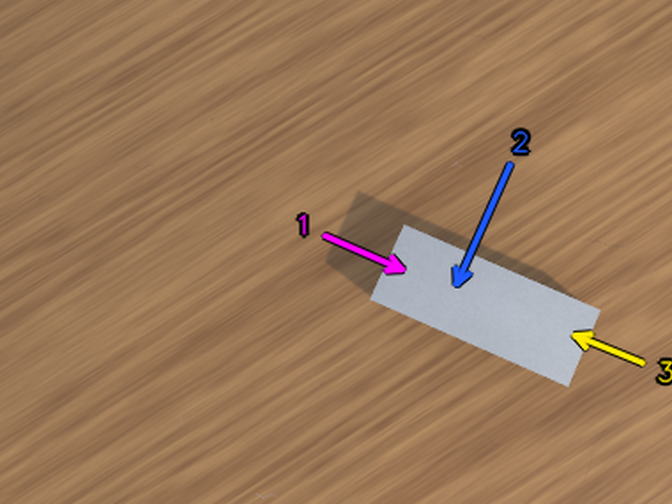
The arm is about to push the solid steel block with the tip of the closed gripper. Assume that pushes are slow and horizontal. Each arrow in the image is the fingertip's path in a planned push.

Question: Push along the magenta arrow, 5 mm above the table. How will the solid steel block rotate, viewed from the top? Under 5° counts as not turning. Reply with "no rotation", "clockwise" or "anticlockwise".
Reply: no rotation
